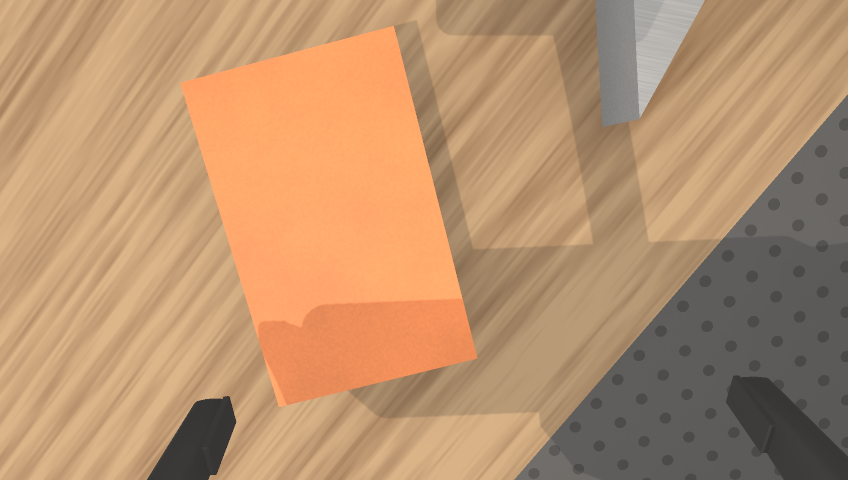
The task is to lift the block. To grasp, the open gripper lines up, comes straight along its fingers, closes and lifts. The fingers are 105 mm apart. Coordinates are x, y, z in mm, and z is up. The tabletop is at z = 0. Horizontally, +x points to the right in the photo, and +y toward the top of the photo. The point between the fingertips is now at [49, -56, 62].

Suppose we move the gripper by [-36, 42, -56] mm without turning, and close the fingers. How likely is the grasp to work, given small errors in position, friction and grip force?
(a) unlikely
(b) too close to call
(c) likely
c

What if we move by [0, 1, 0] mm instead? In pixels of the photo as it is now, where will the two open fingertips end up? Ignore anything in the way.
[233, 405] and [728, 385]

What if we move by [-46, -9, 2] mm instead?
[13, 451] and [512, 431]

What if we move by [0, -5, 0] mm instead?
[234, 430] and [726, 410]

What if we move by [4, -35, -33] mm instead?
[293, 476] and [669, 461]
